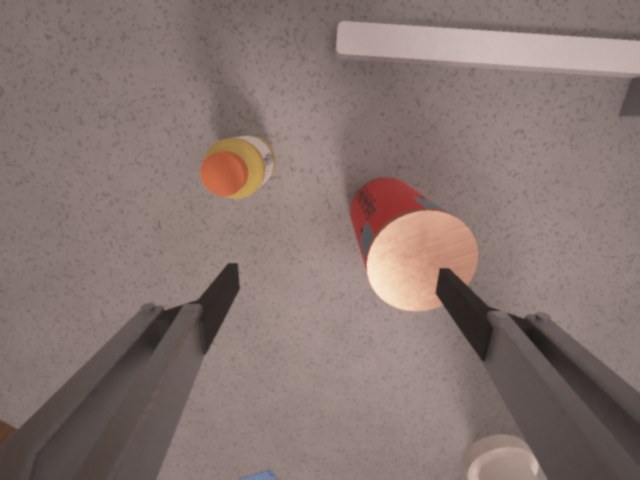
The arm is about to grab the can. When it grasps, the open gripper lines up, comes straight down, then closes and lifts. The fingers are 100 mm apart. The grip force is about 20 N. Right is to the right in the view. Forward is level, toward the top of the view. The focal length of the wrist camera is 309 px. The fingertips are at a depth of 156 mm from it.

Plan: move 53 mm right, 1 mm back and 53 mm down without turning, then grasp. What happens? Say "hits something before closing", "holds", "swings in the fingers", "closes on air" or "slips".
holds

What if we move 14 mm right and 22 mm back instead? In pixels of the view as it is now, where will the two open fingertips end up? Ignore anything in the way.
(269, 313) and (458, 317)

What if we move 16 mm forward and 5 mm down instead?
(238, 244) and (438, 248)

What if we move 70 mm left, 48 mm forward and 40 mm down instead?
(126, 168) and (300, 173)

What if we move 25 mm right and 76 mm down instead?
(299, 229) and (435, 232)

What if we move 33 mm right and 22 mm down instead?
(307, 259) and (482, 263)

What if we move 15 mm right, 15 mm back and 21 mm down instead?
(276, 283) and (448, 287)

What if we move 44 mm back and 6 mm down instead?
(248, 340) and (423, 344)
